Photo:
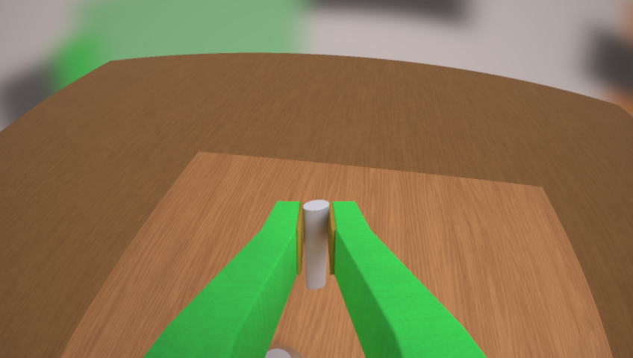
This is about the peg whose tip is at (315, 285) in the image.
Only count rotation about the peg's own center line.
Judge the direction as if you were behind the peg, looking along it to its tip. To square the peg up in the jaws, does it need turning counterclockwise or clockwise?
Clockwise
